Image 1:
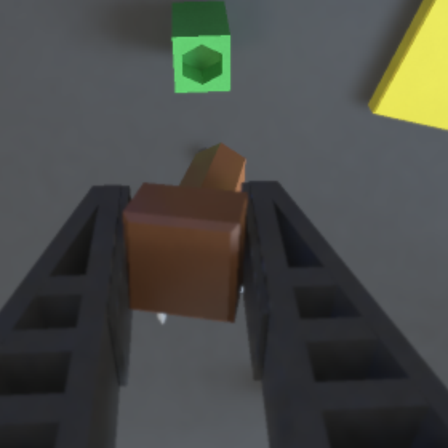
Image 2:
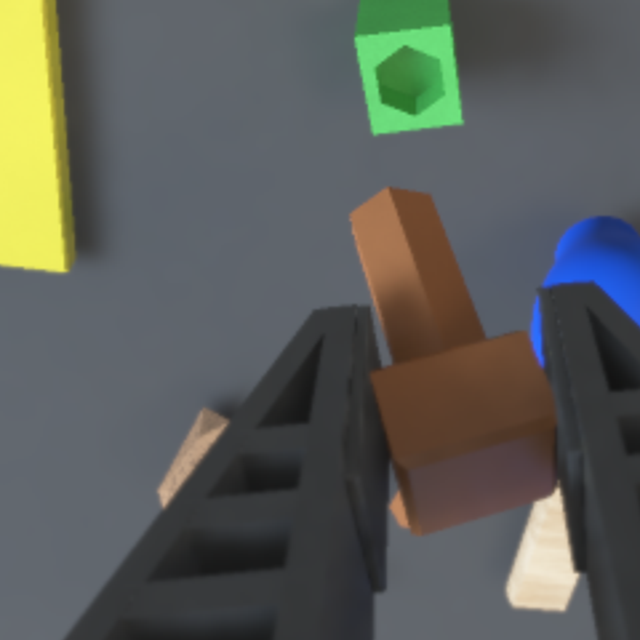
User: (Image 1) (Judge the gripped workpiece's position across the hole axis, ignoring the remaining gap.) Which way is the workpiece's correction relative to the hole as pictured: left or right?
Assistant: Left
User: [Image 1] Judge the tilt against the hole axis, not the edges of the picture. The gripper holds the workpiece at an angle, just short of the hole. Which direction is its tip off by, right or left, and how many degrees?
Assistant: Right, 11 degrees
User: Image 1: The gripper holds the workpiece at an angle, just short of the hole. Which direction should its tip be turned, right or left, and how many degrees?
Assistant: Left, 11 degrees
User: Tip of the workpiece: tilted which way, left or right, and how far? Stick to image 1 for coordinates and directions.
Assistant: 11° to the right
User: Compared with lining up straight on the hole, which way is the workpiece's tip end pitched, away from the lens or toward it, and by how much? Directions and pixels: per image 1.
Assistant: Away from the lens, 18°
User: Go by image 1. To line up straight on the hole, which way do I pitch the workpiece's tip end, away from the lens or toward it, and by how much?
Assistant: Toward the lens, 18°
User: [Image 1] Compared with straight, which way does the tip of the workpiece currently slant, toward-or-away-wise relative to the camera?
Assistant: Away from the camera
